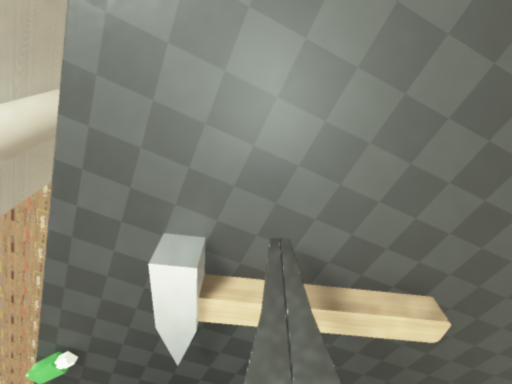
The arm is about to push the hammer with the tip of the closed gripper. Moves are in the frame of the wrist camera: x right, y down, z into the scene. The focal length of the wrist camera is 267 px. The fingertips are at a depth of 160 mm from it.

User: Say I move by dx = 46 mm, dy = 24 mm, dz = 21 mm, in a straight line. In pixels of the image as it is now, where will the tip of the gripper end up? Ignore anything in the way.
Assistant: (345, 270)

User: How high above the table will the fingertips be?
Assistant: 16 mm

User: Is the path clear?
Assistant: Yes
